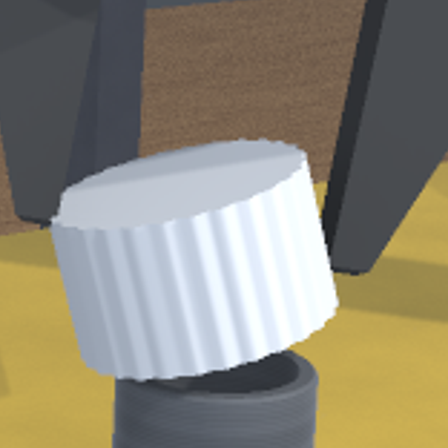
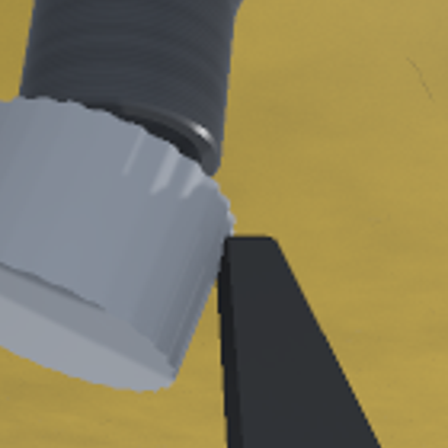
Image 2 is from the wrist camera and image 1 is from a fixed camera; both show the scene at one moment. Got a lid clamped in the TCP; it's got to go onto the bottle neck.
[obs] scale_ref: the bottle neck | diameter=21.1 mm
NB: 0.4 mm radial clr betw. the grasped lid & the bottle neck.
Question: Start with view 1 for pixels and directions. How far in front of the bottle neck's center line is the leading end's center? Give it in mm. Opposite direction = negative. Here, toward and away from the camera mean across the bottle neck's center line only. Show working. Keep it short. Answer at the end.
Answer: View 1: leading end at [208, 327], bottle neck at [216, 365]
View 2: leading end at [102, 183], bottle neck at [115, 156]
Let g be the gap along the axis, d the offset away from view 1's camera, and s the offset to the right in view 1
s ≈ -1.0 mm
In view 1 it looks 3.9 mm out along the axis: 0.95 g + 0.32 d = 3.9
In view 2 it looks 2.7 mm out along the axis: 0.89 g - 0.45 d + 0.06 s = 2.7
Solving: g = 3.7 mm, d = 1.2 mm
Answer: -1.2
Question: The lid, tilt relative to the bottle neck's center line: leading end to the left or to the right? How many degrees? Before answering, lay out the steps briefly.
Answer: Leading end at [208, 327]
10 mm back along its center line: [188, 237]
If it were straight, that would be at [213, 234]
The difference has a component of 25.3 px to the left
At about 9.68 px/mm, that's 25.3 / 9.68 = 2.6 mm
Its back end leans asin(2.6 / 10) = 15° that way, so its leading end points to the right
Answer: Right, 15°
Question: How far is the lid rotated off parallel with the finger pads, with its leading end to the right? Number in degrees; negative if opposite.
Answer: 24
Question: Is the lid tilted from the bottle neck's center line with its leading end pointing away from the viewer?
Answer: Yes
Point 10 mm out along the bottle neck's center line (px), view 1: [221, 273]
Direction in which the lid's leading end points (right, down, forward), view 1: [0.23, 0.95, 0.20]
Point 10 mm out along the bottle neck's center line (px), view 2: [103, 248]
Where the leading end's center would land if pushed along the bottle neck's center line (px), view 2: [107, 149]
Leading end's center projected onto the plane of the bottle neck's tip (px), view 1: [207, 361]
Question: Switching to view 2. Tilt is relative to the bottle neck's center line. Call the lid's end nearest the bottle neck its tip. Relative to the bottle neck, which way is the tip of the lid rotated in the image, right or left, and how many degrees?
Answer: Right, 15 degrees
